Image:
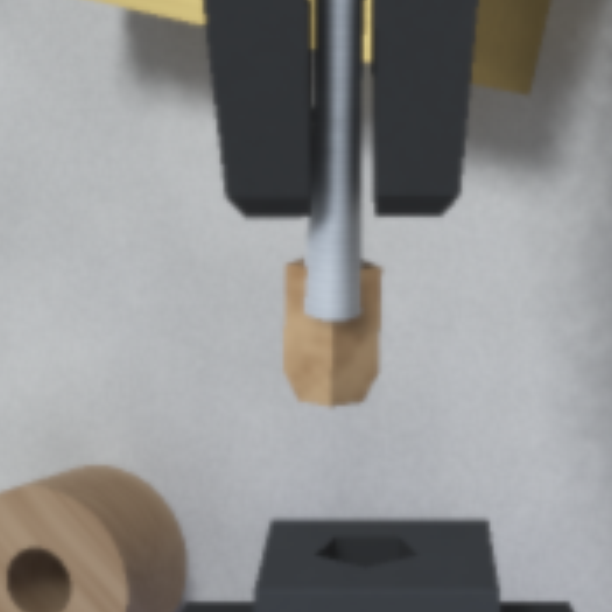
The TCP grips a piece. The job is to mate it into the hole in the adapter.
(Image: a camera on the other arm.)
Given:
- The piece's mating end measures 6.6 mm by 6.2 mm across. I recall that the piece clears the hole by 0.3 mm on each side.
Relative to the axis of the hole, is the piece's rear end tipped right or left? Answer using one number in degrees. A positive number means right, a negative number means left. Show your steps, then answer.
Tip at (330, 399)
20 mm back along its center line: (337, 104)
If it were straight, that would be at (326, 104)
The difference has a component of 10.9 px right
At about 15.13 px/mm, that's 10.9 / 15.13 = 0.7 mm
Its rear end leans asin(0.7 / 20) = 2° that way, so its tip points left
=> 2
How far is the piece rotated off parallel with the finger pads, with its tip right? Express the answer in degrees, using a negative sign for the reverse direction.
-2
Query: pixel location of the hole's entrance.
(366, 549)
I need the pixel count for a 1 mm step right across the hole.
14.0
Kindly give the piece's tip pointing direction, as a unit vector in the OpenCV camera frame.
[-0.04, 0.95, 0.30]
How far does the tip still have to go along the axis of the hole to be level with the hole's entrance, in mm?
10.9 mm
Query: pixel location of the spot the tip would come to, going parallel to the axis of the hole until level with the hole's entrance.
(332, 546)
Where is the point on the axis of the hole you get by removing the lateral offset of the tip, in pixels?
(365, 401)
